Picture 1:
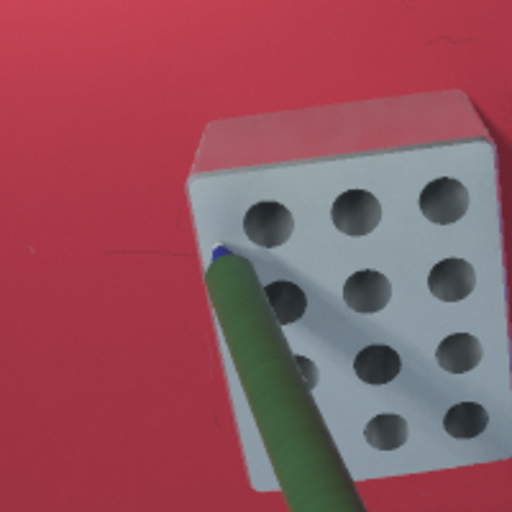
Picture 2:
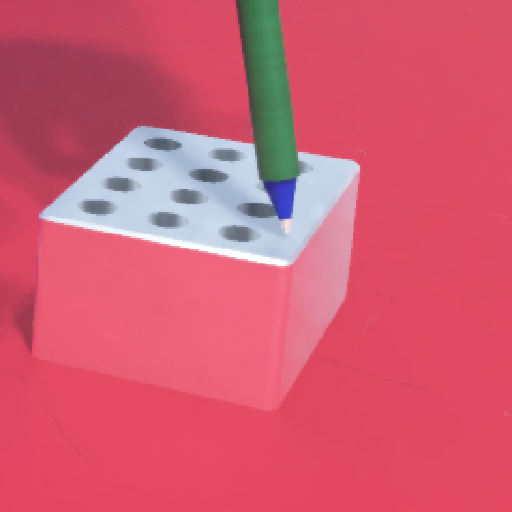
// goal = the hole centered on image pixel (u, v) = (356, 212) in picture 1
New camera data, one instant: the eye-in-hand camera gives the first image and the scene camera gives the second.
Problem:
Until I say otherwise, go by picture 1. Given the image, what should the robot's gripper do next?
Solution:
Tilt the gripped piece's back end 15° left and 4° towards the camera, pivoting on its leading end. Shift the gripped piece 26.8 mm right and 7.6 mm towards the camera. Then guide it straight in.
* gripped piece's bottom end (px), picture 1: (217, 244)
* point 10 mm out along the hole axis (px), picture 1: (359, 232)
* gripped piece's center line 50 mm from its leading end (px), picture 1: (278, 394)
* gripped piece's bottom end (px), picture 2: (286, 232)
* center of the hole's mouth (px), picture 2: (167, 219)
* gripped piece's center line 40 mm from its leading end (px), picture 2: (264, 61)
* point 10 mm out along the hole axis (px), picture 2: (170, 180)
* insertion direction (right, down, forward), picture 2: [-0.02, 0.95, 0.31]
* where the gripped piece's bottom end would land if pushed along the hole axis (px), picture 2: (286, 238)
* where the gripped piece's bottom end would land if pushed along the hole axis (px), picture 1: (217, 241)

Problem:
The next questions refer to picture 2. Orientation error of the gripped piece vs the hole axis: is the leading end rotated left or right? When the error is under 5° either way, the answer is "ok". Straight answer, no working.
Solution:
right
